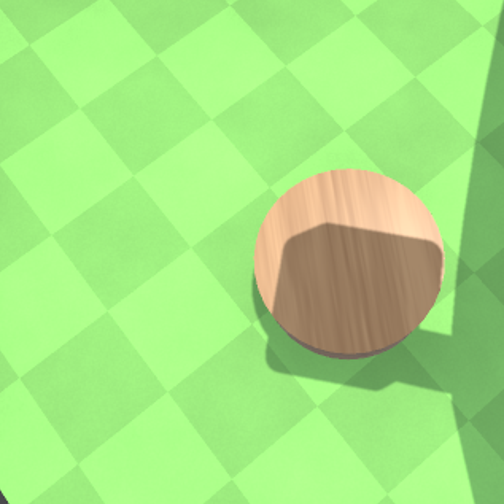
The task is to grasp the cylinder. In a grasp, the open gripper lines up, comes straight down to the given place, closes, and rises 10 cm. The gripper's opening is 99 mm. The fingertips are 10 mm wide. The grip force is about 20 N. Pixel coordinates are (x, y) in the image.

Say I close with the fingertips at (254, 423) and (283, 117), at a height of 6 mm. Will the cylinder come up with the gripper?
No
